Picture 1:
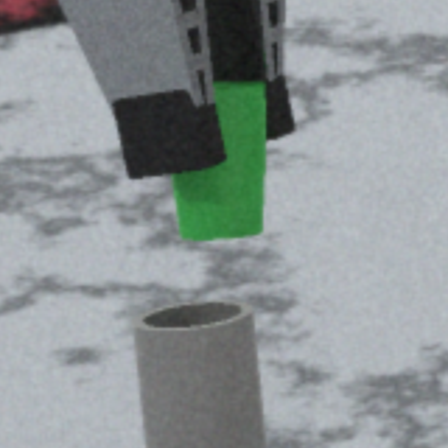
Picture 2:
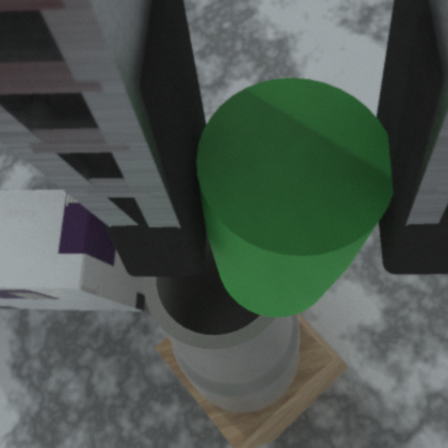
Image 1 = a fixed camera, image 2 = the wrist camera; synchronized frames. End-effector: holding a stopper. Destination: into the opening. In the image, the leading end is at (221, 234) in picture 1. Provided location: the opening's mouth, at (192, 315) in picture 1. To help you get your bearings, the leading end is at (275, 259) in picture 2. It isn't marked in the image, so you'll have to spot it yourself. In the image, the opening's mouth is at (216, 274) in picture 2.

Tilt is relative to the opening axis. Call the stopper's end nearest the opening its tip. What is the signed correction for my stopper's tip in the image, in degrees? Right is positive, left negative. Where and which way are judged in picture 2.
6°
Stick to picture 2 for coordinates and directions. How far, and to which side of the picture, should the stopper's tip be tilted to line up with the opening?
6° to the right
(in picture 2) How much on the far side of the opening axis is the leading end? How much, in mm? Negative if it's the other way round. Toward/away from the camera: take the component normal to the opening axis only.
-5.0
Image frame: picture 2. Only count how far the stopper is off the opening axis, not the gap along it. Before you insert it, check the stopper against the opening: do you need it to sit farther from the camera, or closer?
Farther
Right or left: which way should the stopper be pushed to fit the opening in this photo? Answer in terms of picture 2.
It should be pushed to the left.
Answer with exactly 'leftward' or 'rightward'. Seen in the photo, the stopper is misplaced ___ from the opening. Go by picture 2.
rightward
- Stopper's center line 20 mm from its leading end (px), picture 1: (216, 143)
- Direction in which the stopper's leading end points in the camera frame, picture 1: [0.04, 1.00, 0.06]
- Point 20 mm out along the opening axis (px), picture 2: (201, 232)
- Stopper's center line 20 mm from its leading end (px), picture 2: (287, 207)
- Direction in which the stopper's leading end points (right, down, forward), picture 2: [-0.04, 0.46, 0.89]
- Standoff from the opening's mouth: 15.3 mm
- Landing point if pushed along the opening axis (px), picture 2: (278, 289)
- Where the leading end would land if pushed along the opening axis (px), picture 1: (228, 302)
